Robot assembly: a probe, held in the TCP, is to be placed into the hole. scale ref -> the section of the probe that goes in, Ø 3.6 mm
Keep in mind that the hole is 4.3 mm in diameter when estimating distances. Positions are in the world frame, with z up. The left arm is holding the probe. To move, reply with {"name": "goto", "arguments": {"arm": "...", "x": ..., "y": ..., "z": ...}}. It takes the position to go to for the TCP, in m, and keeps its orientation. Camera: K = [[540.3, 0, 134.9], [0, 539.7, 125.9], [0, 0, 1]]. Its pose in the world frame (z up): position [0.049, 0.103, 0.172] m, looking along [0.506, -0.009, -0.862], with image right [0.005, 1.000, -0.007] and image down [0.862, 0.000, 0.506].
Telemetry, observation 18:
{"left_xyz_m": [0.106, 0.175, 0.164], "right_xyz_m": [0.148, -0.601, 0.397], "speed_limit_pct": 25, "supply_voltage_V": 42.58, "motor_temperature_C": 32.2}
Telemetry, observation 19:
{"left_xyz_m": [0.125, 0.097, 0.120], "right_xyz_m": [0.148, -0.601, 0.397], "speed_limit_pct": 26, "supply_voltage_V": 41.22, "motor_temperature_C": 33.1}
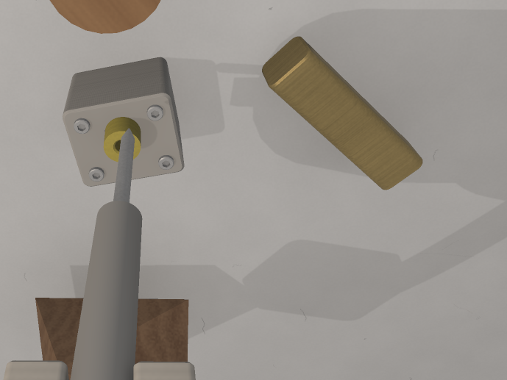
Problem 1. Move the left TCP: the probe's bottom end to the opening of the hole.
{"name": "goto", "arguments": {"arm": "left", "x": 0.136, "y": 0.095, "z": 0.111}}
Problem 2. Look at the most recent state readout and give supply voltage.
41.22 V
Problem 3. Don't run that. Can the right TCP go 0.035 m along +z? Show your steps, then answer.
Now at [0.148, -0.601, 0.397]
Move by [0.000, 0.000, 0.035]
x: 0.148 + 0.000 = 0.148
y: -0.601 + 0.000 = -0.601
z: 0.397 + 0.035 = 0.432
Answer: {"name": "goto", "arguments": {"arm": "right", "x": 0.148, "y": -0.601, "z": 0.432}}
